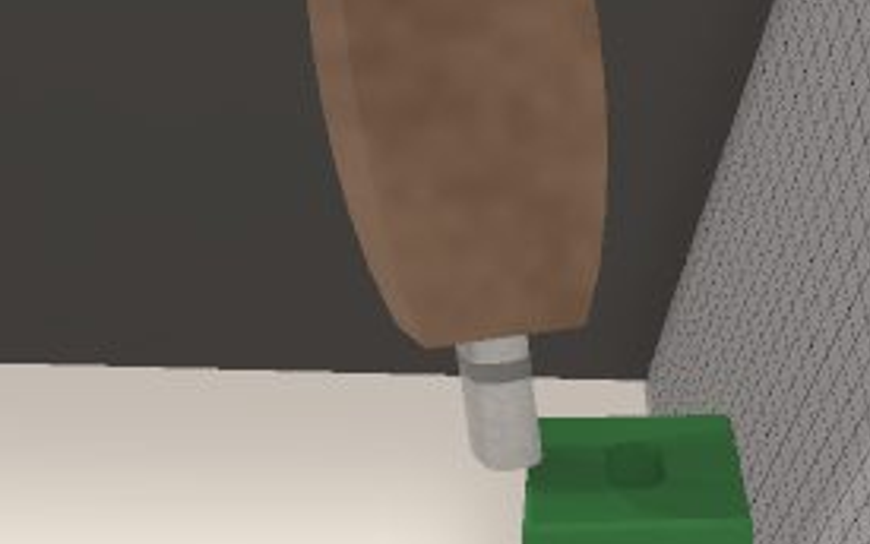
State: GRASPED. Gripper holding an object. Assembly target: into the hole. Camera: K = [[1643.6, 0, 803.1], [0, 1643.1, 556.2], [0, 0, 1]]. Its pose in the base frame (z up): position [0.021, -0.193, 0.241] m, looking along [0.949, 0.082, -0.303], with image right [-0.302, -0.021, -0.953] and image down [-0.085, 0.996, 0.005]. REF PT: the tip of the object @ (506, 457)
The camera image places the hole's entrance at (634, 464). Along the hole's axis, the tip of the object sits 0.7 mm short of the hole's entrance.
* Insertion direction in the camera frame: [-0.03, 0.89, 0.45]
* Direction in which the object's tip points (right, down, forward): [0.07, 0.95, 0.32]
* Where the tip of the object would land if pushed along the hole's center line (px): (507, 468)
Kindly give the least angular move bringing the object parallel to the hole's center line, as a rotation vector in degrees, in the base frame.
[3, -2, -9]
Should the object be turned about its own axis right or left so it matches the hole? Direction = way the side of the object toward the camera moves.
Left
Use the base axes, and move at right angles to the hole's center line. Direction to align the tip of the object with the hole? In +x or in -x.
-x
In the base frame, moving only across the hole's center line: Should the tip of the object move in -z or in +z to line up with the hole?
-z
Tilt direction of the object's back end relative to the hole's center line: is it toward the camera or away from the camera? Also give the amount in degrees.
Away, 9 degrees
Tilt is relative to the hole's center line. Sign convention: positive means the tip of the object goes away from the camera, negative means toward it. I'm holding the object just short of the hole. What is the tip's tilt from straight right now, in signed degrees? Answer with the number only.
-9
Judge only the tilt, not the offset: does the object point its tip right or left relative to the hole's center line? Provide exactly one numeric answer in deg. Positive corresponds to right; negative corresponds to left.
+4
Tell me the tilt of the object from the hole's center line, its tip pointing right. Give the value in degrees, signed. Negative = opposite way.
+4
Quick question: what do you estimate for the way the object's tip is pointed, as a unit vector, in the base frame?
[0.20, 0.97, -0.16]
